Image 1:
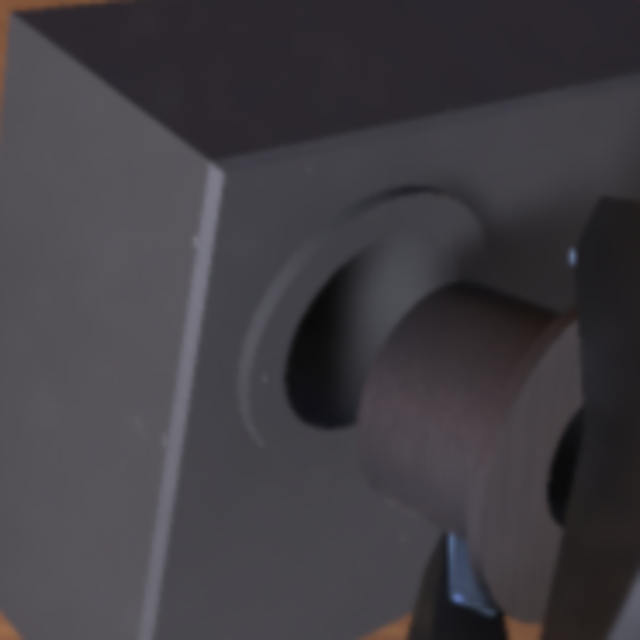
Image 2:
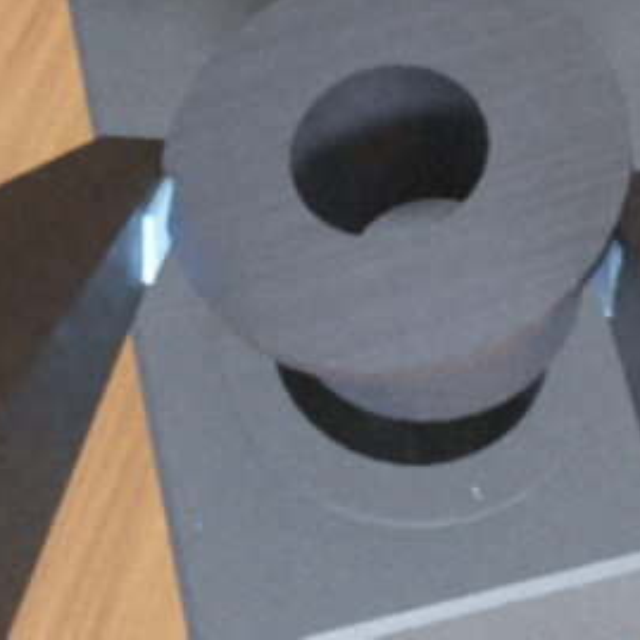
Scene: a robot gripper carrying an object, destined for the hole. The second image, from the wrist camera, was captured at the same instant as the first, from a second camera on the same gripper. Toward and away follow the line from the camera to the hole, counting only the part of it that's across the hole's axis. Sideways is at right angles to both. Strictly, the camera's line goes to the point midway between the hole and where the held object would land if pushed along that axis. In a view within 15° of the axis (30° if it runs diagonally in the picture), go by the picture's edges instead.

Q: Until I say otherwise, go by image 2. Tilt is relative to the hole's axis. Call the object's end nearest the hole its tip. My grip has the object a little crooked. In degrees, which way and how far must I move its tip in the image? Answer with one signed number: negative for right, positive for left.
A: 12°
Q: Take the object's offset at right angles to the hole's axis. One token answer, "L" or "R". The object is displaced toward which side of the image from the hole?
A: R
